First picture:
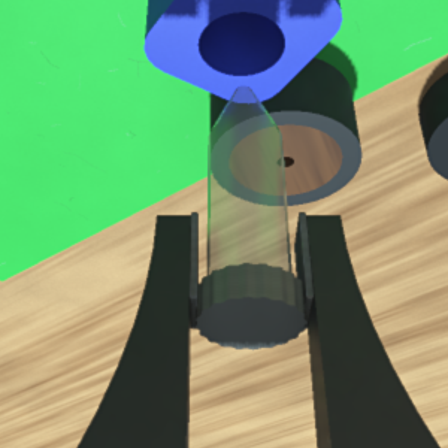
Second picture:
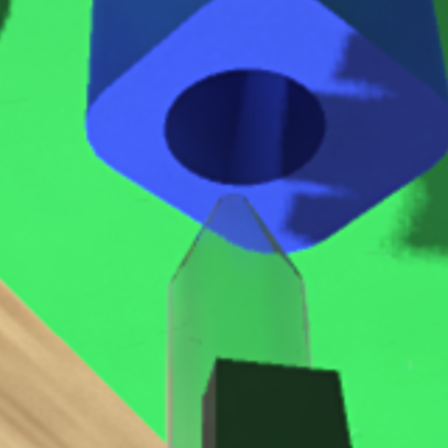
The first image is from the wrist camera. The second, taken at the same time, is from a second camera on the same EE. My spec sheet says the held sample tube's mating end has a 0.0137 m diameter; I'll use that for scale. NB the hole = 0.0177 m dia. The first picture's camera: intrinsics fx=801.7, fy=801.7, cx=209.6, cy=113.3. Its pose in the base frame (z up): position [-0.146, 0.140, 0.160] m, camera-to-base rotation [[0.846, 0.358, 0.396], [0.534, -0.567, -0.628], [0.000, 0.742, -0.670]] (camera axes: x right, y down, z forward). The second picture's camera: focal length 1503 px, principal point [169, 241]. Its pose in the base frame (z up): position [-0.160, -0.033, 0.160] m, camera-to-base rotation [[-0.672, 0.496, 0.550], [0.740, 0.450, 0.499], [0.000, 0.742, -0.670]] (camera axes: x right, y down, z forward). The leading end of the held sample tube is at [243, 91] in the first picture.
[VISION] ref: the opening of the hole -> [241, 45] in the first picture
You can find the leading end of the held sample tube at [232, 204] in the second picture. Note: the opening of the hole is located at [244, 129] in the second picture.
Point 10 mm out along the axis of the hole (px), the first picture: [243, 80]
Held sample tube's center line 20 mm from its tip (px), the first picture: [246, 173]
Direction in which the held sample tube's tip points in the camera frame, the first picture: [0.01, -0.74, 0.67]
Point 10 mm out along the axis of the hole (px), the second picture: [247, 195]
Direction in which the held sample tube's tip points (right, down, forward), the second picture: [0.00, -0.74, 0.67]
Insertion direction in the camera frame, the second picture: [0.00, -0.74, 0.67]
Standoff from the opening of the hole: 11.4 mm
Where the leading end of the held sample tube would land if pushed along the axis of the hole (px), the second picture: [229, 128]
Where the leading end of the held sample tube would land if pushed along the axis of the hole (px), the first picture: [242, 51]

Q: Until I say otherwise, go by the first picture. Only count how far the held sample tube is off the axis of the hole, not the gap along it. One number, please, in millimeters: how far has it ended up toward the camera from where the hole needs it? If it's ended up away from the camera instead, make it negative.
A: -1.6 mm

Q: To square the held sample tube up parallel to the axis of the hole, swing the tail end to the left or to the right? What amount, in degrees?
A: 0.3 degrees right

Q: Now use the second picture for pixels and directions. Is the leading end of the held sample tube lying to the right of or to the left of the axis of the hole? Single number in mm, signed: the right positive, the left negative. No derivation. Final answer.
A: -1.6

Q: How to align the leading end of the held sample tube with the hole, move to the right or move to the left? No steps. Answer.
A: Right
